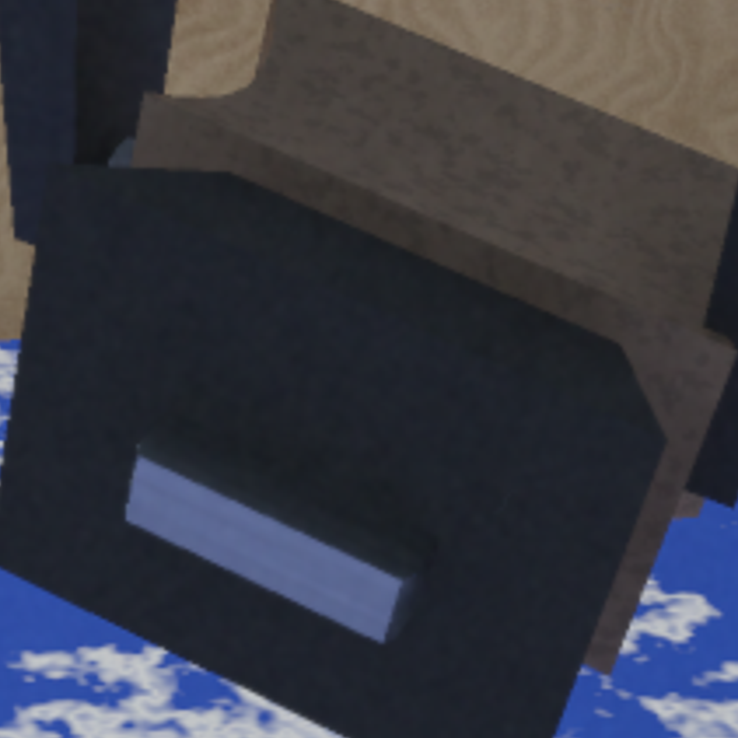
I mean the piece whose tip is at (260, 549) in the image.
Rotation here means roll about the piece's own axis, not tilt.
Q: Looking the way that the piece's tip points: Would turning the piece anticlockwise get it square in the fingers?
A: no

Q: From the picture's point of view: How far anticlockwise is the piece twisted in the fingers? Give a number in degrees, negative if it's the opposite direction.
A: -4.8

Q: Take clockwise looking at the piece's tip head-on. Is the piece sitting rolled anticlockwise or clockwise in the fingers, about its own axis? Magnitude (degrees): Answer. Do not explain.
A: 4.8° clockwise

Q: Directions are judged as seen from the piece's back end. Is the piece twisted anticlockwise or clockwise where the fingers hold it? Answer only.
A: anticlockwise

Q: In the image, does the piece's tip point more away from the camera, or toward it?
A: toward
